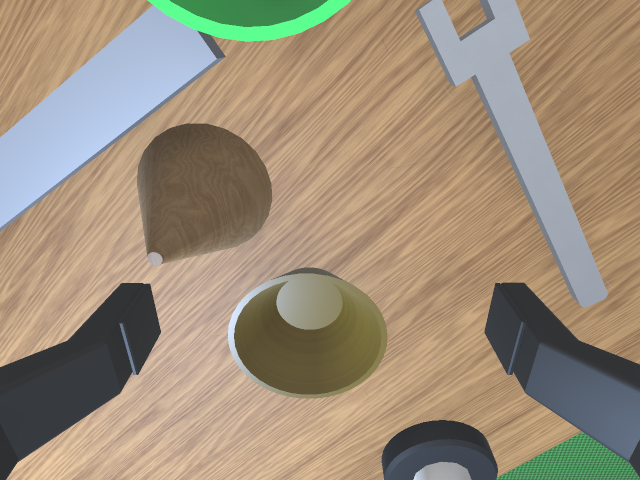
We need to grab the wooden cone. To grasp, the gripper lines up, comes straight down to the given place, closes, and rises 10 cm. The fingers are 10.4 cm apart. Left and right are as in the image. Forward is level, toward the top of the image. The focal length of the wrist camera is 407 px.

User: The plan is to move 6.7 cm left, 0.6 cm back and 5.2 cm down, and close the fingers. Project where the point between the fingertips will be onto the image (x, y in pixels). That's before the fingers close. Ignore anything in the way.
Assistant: (167, 246)

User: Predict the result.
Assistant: It's held firmly, and lifts cleanly.

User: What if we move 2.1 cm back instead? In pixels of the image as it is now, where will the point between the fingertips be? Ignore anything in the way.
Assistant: (322, 358)

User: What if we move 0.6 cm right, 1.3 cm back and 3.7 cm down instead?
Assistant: (336, 279)
